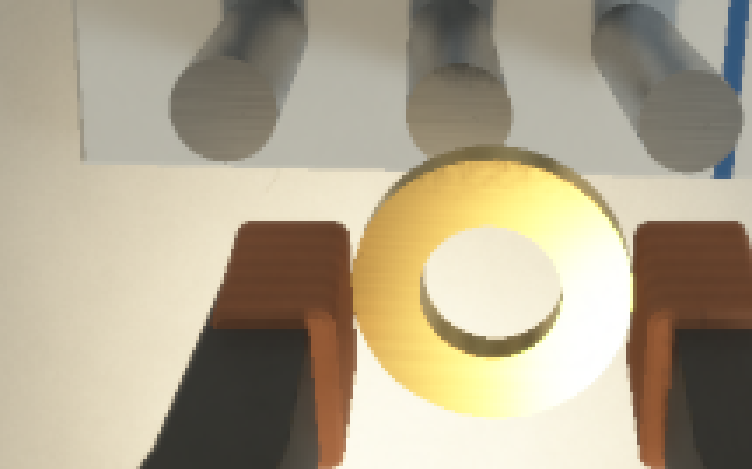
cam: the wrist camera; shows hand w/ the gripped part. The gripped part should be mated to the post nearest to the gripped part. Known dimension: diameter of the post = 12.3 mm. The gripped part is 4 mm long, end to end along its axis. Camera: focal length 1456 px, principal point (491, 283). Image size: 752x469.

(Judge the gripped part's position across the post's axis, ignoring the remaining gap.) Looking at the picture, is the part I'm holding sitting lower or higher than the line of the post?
lower

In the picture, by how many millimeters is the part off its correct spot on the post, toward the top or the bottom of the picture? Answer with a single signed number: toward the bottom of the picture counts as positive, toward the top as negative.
+5.4 mm

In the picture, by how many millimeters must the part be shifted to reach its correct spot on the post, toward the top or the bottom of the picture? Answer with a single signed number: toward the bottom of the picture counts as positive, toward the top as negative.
-5.4 mm

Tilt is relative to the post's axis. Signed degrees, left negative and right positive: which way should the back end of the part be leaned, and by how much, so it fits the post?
+6°

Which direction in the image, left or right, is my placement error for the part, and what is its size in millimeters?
Right, 2.0 mm

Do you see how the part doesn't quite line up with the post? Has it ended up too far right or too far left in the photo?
It's ended up too far right.
